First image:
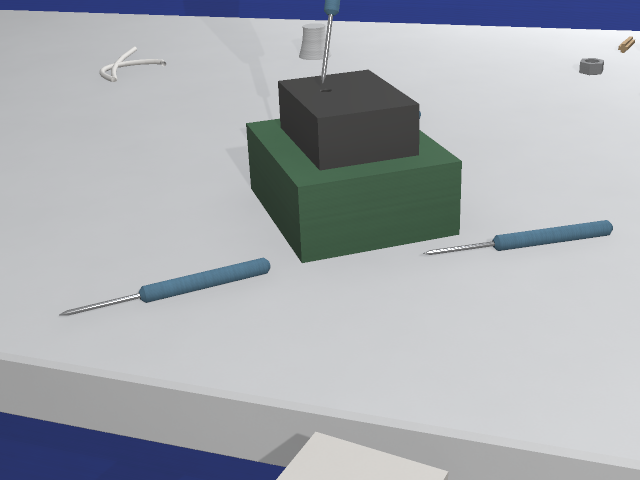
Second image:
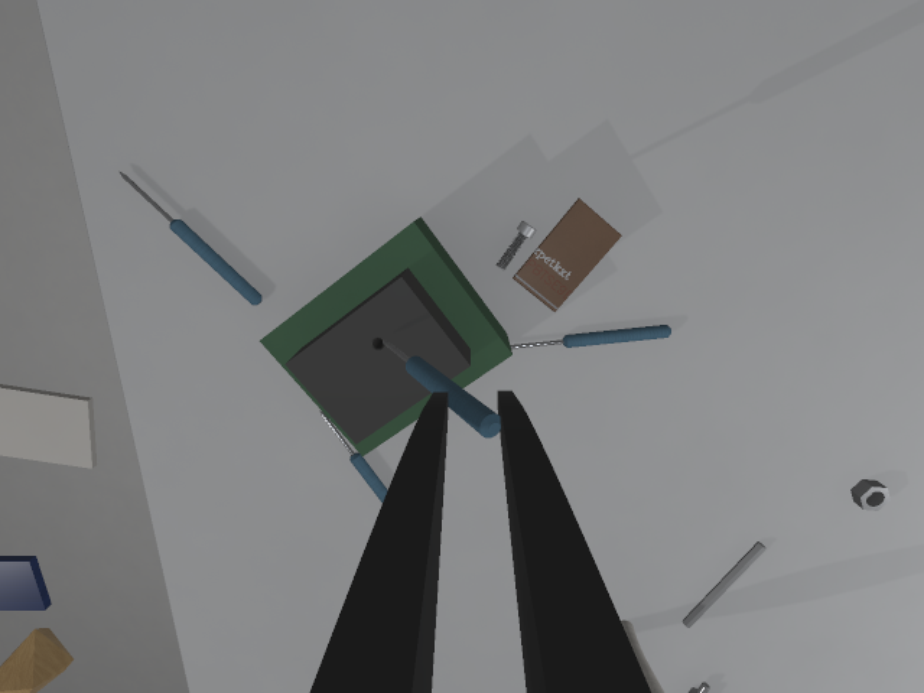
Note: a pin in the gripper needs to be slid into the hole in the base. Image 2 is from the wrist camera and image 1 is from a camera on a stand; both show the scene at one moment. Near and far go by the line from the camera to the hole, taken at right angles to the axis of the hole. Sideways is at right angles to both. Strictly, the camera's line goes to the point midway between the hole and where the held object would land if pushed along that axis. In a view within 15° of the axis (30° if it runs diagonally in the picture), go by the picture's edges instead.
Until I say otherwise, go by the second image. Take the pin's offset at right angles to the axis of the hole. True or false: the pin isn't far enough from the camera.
True
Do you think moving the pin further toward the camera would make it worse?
Yes
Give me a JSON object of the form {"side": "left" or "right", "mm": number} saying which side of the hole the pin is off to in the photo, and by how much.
{"side": "right", "mm": 1.0}
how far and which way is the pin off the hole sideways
1.0 mm right
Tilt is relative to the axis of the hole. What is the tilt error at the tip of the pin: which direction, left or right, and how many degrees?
Left, 24.3°
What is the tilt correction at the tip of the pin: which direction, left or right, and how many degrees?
Right, 24.3°
